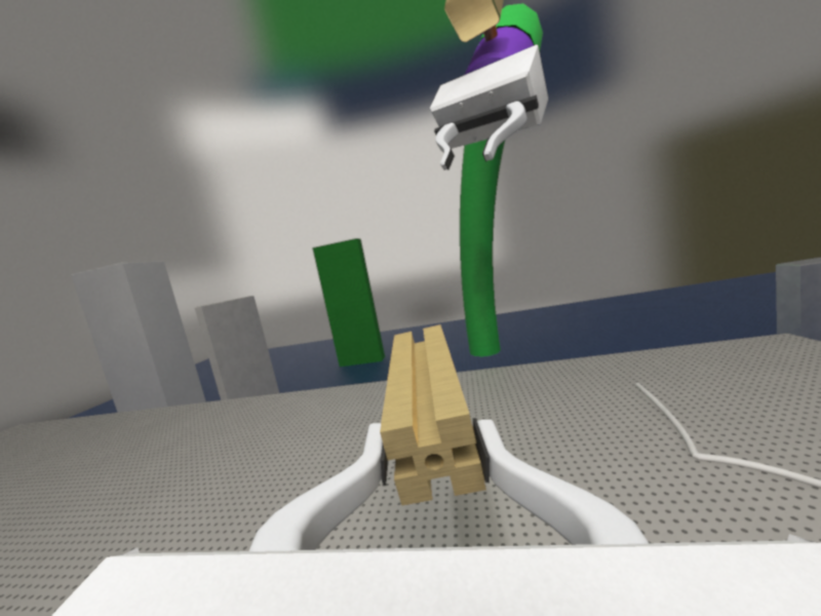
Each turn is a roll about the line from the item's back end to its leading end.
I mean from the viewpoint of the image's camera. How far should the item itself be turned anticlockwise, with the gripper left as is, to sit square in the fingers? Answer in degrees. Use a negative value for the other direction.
-11.0
